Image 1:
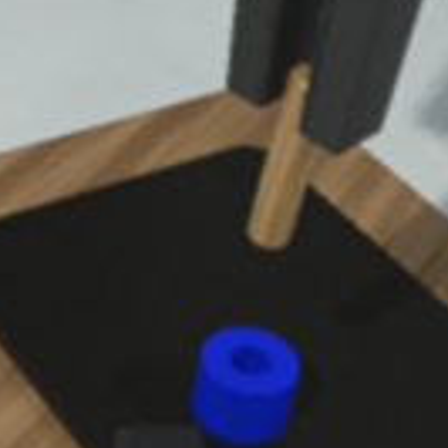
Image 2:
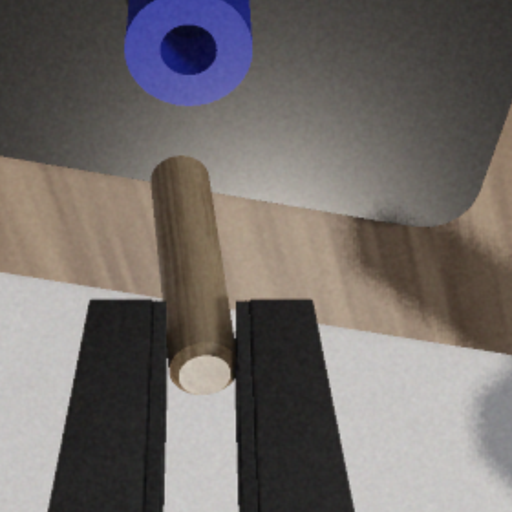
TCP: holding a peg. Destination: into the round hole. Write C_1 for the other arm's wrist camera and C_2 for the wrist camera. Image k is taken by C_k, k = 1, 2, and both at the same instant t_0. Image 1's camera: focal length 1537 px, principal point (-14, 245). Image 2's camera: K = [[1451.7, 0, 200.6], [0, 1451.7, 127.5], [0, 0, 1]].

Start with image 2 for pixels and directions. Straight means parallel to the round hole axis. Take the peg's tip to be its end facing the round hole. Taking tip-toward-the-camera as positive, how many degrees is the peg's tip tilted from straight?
2 degrees
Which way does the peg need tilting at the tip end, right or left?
Right
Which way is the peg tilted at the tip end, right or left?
Left
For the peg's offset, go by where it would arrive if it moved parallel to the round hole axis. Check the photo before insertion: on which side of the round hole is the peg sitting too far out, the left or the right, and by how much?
The left, 0.8 mm
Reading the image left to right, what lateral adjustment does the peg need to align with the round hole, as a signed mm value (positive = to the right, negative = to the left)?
+0.8 mm
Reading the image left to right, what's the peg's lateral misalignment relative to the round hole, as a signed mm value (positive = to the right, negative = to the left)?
-0.8 mm
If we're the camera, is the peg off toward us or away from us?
away from us
